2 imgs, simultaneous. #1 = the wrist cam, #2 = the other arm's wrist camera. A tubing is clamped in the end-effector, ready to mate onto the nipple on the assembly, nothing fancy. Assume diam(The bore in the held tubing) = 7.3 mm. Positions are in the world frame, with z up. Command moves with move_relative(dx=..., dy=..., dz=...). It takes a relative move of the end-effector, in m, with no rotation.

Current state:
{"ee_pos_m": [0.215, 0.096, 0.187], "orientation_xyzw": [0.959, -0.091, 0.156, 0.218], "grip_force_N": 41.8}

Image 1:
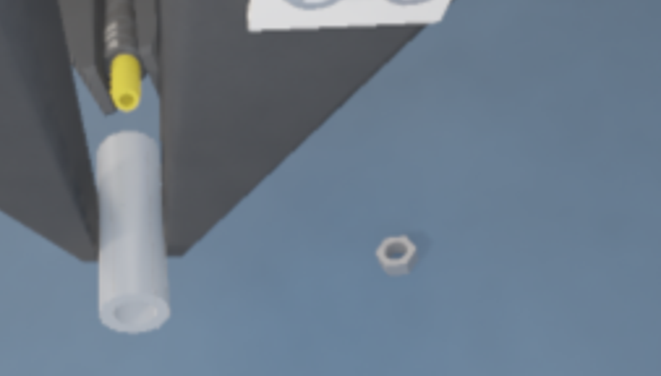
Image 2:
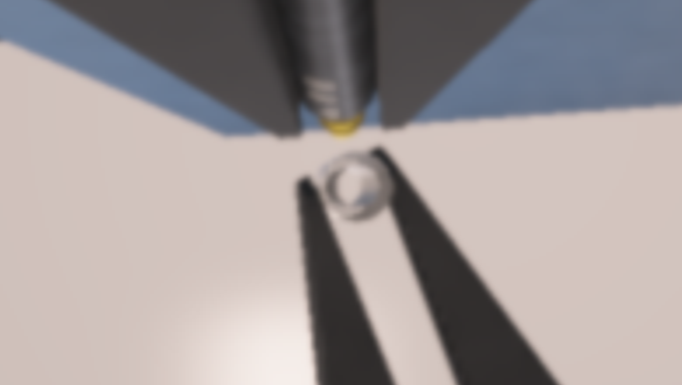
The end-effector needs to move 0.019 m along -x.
move_relative(dx=-0.019, dy=0.000, dz=0.000)
